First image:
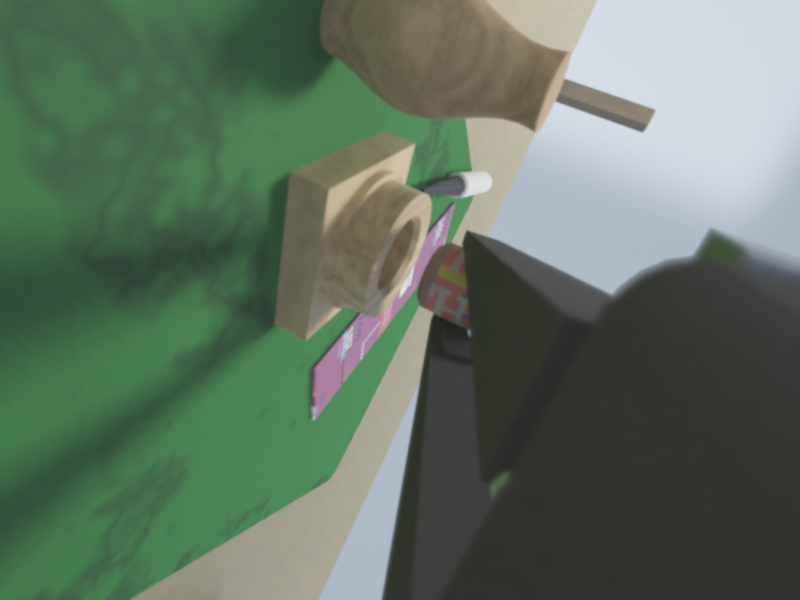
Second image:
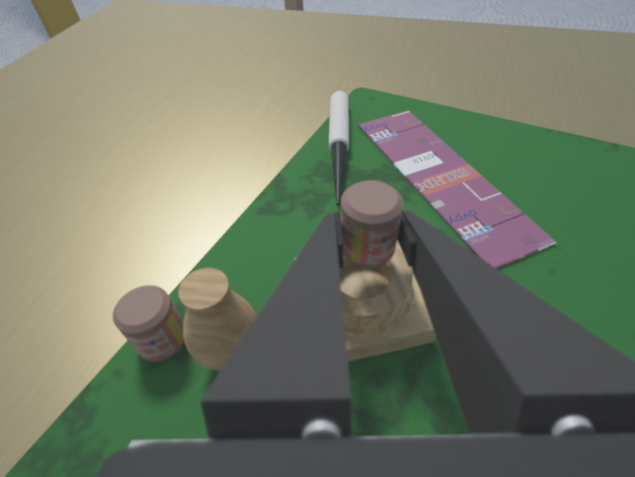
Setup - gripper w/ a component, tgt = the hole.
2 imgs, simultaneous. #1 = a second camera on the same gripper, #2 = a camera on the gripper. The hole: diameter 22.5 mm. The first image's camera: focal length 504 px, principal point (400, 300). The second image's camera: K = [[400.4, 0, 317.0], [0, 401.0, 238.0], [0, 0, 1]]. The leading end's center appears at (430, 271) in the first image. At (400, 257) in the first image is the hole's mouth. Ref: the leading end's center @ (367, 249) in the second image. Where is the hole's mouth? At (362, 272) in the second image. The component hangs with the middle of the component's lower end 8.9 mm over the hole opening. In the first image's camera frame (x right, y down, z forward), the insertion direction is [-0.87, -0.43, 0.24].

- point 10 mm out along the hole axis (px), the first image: (430, 271)
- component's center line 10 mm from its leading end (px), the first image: (460, 286)
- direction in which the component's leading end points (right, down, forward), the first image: [-0.87, -0.43, 0.24]
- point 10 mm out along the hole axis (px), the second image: (364, 256)
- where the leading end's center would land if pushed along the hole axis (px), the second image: (366, 263)
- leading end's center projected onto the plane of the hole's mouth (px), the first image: (403, 259)
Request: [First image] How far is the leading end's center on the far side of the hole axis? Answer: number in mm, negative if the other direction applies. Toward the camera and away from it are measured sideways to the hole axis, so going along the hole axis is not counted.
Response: +5
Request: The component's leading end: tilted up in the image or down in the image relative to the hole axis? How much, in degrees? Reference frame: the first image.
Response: 0°
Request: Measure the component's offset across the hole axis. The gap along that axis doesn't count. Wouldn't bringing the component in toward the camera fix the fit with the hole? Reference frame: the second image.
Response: Yes
